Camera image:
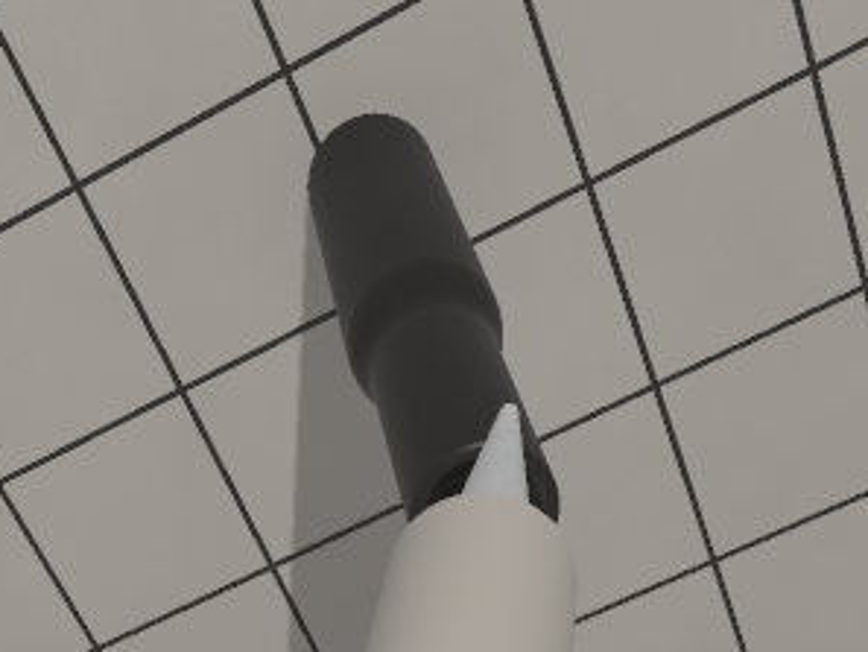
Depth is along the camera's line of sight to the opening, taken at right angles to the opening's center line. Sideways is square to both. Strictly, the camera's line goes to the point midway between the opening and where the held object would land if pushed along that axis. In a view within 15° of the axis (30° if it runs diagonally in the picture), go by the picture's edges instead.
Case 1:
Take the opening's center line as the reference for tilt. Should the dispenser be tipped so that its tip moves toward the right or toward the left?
Its tip should move toward the left.

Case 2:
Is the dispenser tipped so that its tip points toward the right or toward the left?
Its tip points toward the right.

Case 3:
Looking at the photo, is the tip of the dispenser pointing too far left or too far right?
It's pointing too far right.

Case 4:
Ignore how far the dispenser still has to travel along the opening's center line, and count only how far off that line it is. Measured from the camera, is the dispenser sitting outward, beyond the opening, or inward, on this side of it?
Inward

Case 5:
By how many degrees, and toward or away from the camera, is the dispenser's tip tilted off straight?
8 degrees, away from the camera.

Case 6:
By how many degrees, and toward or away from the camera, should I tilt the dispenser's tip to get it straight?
8 degrees, toward the camera.

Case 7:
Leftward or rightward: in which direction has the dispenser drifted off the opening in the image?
Rightward

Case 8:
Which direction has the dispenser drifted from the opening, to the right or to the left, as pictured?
It has drifted to the right.
